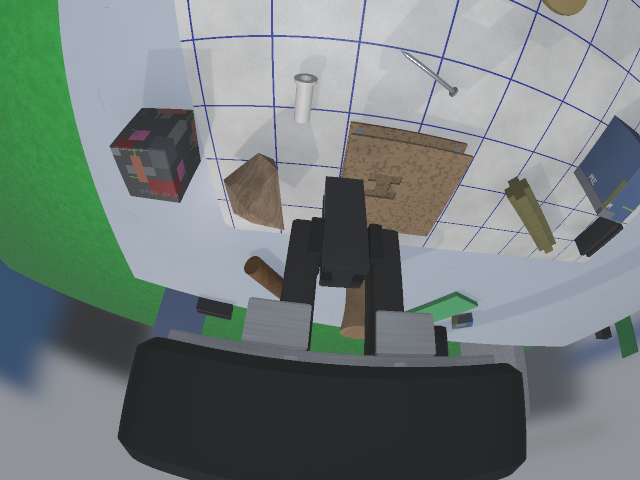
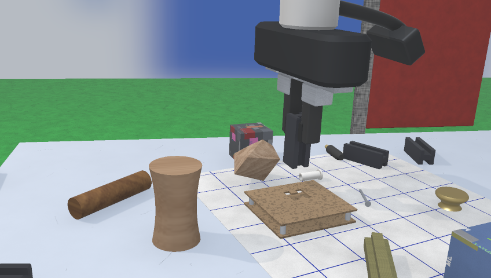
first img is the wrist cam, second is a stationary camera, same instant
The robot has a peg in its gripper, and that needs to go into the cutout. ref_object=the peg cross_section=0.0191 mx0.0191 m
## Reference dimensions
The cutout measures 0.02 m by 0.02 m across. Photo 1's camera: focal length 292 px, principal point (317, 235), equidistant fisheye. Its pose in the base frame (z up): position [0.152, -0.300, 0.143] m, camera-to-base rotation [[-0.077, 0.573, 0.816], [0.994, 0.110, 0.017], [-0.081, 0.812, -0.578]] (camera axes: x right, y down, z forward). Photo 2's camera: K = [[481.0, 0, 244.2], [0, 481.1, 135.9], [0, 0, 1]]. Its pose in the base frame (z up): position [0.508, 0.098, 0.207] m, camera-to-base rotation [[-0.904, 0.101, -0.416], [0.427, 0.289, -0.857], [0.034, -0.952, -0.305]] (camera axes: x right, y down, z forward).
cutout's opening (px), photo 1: (382, 186)
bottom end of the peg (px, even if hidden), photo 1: (342, 189)
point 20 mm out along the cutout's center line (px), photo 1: (384, 211)
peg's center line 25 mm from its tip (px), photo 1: (342, 226)
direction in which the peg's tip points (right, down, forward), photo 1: [0.04, -0.82, 0.57]
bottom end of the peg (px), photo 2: (295, 164)
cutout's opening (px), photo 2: (297, 194)
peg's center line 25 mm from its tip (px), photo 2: (297, 141)
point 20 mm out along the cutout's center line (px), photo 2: (298, 175)
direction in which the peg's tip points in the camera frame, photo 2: [-0.05, 0.94, 0.34]
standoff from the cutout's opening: 19.3 mm
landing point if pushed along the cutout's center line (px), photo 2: (294, 182)
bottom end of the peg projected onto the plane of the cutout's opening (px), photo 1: (342, 165)
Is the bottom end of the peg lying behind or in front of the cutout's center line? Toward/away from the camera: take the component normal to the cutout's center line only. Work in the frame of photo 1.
in front
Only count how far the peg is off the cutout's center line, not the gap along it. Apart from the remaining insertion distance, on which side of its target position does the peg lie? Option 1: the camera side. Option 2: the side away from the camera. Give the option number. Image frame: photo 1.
1
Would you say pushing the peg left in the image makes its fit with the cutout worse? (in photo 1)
Yes
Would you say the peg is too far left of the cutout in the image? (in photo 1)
Yes
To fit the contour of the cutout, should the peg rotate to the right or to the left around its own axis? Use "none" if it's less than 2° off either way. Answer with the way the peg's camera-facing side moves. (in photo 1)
none
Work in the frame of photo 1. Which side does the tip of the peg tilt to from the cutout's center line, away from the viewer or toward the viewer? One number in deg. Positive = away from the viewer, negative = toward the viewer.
-1
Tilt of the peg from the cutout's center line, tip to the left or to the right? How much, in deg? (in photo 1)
2° left
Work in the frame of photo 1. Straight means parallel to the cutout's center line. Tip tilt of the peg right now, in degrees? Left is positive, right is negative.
+2°
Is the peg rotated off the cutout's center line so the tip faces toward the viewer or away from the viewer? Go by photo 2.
away
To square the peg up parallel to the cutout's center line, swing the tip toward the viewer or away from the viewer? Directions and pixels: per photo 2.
toward
